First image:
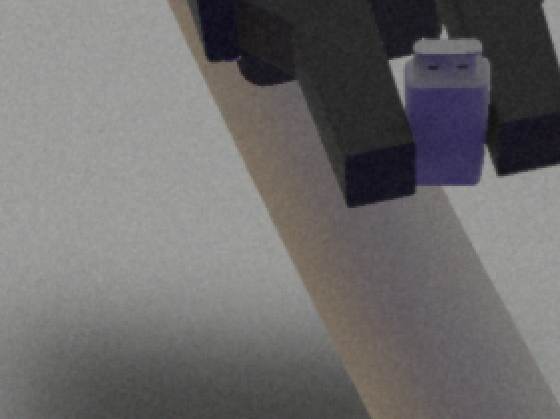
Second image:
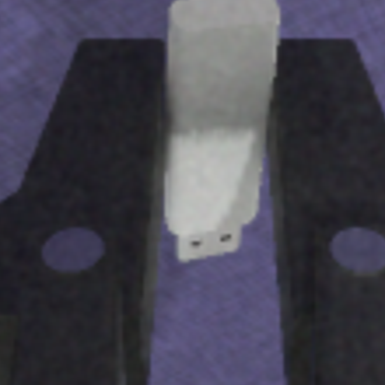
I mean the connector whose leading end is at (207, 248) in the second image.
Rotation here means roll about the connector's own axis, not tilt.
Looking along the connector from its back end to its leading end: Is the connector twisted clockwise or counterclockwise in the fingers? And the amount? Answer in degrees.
counterclockwise, 15°

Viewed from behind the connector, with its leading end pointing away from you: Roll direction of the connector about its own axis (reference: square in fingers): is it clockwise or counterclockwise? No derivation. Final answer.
counterclockwise

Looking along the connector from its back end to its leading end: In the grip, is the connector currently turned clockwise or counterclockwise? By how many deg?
counterclockwise, 15°

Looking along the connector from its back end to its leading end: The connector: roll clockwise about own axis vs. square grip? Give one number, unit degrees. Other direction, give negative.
-15
